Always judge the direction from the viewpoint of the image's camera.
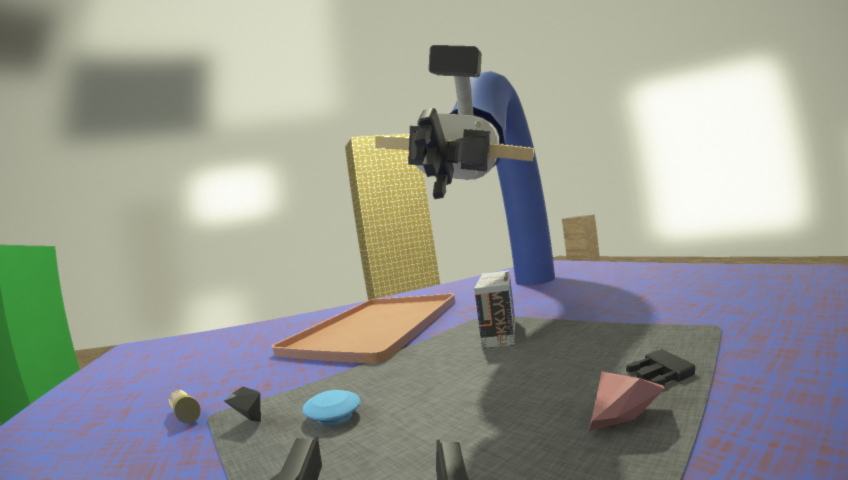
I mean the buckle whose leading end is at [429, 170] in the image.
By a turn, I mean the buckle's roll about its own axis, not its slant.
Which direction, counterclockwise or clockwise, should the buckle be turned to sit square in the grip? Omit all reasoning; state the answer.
Clockwise
